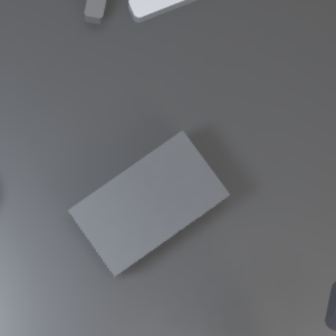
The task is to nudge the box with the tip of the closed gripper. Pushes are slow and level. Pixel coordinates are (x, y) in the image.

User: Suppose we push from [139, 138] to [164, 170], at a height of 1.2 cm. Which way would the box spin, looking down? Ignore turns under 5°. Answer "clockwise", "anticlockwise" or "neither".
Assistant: clockwise
